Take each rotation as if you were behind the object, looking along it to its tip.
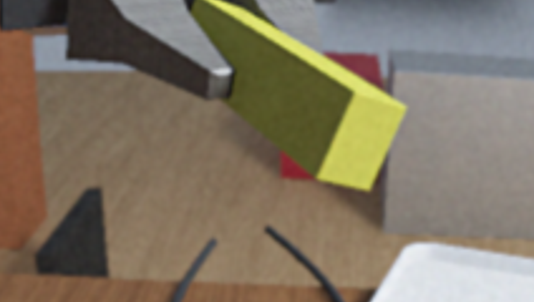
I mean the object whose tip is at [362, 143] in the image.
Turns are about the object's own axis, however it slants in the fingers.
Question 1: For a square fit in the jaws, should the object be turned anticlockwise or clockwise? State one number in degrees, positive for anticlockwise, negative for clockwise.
-20.6
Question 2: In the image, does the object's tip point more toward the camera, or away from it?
toward
